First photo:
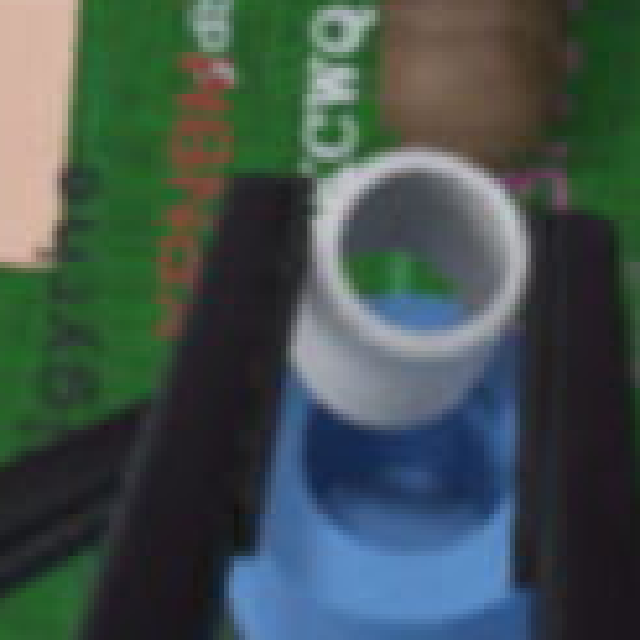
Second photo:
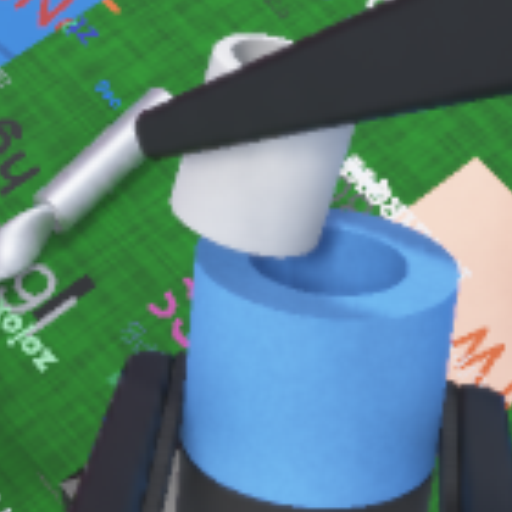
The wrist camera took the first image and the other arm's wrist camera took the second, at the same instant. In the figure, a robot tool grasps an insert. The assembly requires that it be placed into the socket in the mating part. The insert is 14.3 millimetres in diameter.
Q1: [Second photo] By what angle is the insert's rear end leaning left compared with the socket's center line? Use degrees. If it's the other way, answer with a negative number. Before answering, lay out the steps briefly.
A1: Leading end at [244, 219]
10 mm back along its center line: [273, 123]
If it were straight, that would be at [253, 119]
The difference has a component of 20.5 px right
At about 10.95 px/mm, that's 20.5 / 10.95 = 1.9 mm
Its rear end leans asin(1.9 / 10) = 11° that way, so its leading end points left
Answer: -11

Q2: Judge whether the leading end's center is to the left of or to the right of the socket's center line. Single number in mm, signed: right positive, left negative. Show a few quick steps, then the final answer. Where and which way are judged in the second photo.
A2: Leading end at [244, 219], socket at [328, 260]
Gap along the axis ≈ 1.8 mm
Pushed straight in, it lands at [243, 237]
Its miss has a component of 86.9 px left
Scale that way ≈ 10.76 px/mm
Offset = 86.9 / 10.76 = 8.1 mm
Answer: -8.1

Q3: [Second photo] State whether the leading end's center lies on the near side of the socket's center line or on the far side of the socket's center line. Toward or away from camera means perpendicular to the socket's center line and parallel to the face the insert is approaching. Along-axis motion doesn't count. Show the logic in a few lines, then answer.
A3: The second photo: leading end at [244, 219], socket at [328, 260]
The first photo: leading end at [387, 327], socket at [408, 453]
Let g be the gap along the axis, d the offset away from the second photo's camera, and s the offset to the right in the second photo
s ≈ -8.1 mm
In the second photo it looks 3.0 mm out along the axis: 0.91 g + 0.42 d + 0.01 s = 3.0
In the first photo it looks -2.6 mm across the axis (right is positive): 0.77 d + 0.64 s = -2.6
Solving: g = 1.8 mm, d = 3.4 mm
Answer: far side
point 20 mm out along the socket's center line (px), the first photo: [426, 314]
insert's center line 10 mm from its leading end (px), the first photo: [410, 280]
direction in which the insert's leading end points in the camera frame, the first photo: [-0.18, 0.43, 0.88]
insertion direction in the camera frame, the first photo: [-0.08, 0.58, 0.81]
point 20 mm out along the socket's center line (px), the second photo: [350, 56]
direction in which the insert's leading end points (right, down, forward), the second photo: [-0.28, 0.88, 0.39]
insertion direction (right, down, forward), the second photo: [-0.10, 0.91, 0.40]
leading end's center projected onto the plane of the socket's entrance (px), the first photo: [386, 340]

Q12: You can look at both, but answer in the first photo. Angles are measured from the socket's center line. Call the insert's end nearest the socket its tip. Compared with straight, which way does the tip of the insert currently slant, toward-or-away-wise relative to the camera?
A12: Away from the camera

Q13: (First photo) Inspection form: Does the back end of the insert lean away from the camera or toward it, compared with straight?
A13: The back end leans 8° toward the camera.
